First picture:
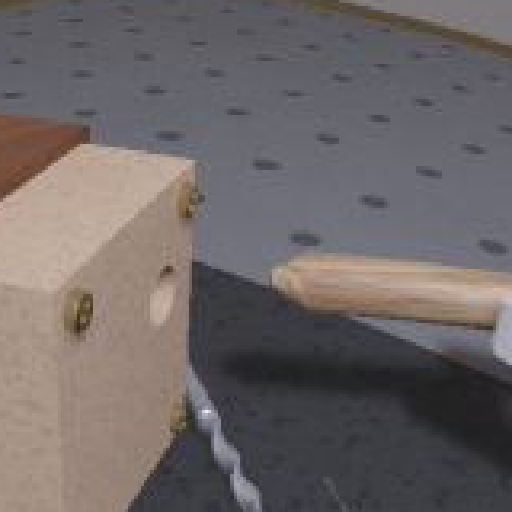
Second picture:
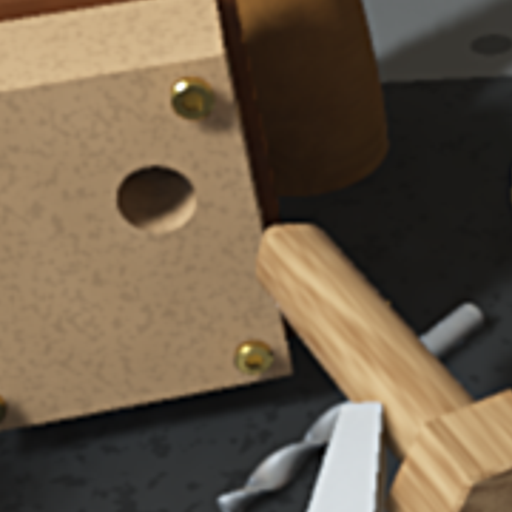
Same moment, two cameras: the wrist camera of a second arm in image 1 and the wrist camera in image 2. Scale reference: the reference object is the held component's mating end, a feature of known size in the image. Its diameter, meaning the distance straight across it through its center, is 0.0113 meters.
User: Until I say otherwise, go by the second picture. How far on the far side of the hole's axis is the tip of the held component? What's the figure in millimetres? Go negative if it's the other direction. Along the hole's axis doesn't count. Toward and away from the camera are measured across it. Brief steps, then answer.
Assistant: The second picture: tip at (274,237), hole at (156,199)
The first picture: tip at (271,278), hole at (163,297)
Let g be the gap along the axis, d the offset away from the second picture's camera, and s the offset to the right in the second picture
s ≈ 16.0 mm
In the second picture it looks 5.8 mm out along the axis: 0.53 g + 0.85 d - 0.06 s = 5.8
In the first picture it looks 18.7 mm out along the axis: 0.95 g + 0.13 d + 0.28 s = 18.7
Solving: g = 15.2 mm, d = -1.5 mm
Final answer: -1.5
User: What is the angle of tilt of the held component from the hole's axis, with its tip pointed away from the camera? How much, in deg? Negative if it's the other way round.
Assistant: 2
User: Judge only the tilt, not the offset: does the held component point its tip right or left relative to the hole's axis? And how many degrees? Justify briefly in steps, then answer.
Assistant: Tip at (274,237)
50 mm back along its center line: (444,440)
If it were straight, that would be at (318,481)
The difference has a component of 130.6 px right
At about 8.74 px/mm, that's 130.6 / 8.74 = 14.9 mm
Its rear end leans asin(14.9 / 50) = 17° that way, so its tip points left
Final answer: Left, 17°
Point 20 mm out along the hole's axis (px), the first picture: (272,322)
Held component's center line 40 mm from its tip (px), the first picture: (480,299)
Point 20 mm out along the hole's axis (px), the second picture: (161,277)
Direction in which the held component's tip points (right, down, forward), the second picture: [-0.50, -0.53, 0.68]
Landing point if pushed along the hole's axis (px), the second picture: (264,181)
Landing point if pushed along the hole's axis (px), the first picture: (194,261)
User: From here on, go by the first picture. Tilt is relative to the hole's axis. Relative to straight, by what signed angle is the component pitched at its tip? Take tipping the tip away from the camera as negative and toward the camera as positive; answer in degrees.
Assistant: +15°
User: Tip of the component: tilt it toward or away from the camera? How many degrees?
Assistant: Away, 15°
